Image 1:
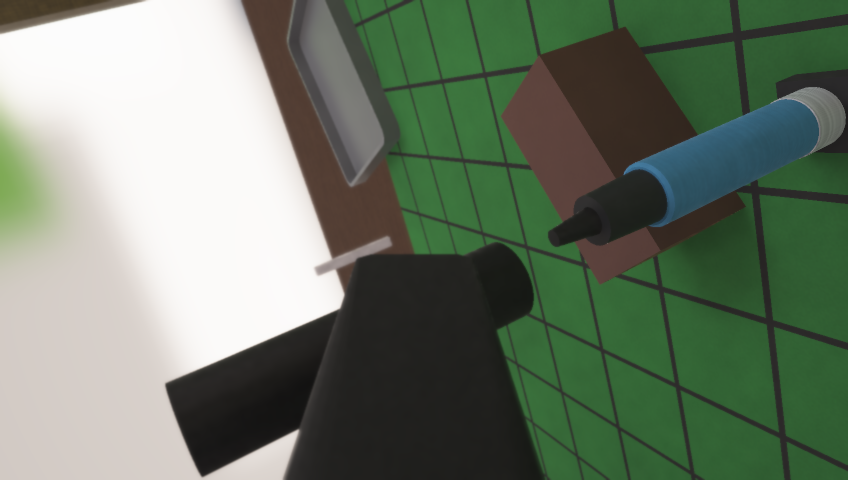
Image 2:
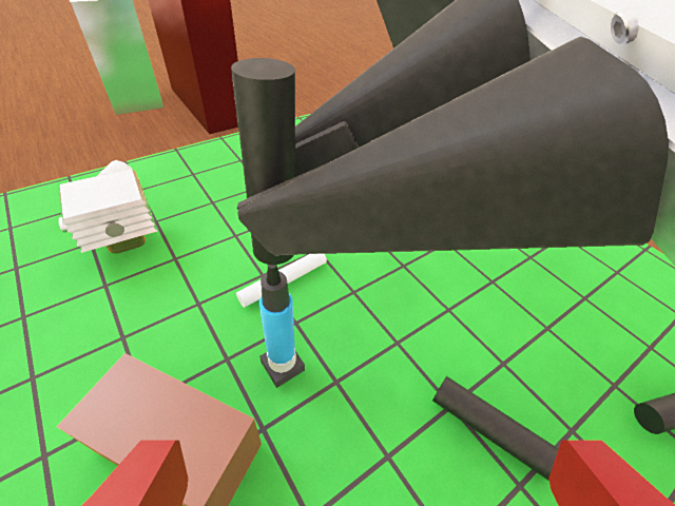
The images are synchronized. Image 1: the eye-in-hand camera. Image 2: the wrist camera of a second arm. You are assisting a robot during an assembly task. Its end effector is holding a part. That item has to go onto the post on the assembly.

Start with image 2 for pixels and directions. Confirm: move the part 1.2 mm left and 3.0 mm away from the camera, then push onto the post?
No. Swing the part's back end 3° towards the camera, pivoting on its leading end. Then make that move, and guide it straight on.
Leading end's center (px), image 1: [509, 278]
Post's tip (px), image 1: [553, 238]
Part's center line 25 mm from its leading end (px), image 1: [375, 340]
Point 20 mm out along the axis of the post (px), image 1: [453, 285]
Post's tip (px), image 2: [272, 264]
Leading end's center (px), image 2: [274, 250]
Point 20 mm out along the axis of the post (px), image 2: [267, 220]
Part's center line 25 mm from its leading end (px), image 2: [270, 182]
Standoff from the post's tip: 10.1 mm
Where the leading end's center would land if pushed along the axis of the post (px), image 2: [276, 271]
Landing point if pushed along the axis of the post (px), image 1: [557, 255]
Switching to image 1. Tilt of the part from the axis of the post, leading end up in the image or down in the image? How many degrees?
1° down
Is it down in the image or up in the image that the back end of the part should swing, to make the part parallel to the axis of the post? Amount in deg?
1° down
